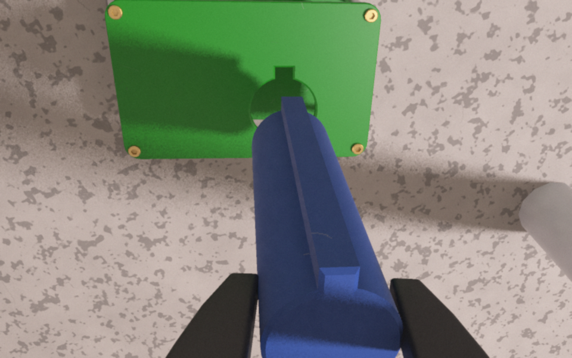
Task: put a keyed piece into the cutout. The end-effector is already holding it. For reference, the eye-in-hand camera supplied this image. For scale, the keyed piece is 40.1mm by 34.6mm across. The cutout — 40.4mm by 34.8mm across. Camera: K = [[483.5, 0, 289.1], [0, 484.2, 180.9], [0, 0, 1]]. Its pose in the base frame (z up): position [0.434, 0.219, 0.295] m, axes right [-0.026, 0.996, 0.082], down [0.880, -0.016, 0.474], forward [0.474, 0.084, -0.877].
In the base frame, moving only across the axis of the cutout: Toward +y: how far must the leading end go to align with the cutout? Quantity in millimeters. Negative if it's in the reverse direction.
0
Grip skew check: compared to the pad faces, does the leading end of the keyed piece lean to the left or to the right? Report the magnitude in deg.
Left, 6 degrees
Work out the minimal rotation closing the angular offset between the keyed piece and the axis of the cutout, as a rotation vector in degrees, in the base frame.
[0, 0, 0]
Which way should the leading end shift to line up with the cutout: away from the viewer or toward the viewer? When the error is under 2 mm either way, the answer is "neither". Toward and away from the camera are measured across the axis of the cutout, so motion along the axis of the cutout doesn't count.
neither
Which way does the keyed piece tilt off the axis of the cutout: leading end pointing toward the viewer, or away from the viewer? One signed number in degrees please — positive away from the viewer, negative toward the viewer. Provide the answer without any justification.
0
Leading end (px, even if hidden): [290, 144]
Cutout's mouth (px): [283, 110]
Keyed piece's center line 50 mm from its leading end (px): [302, 201]
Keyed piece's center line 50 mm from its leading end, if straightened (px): [301, 201]
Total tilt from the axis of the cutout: 0 degrees
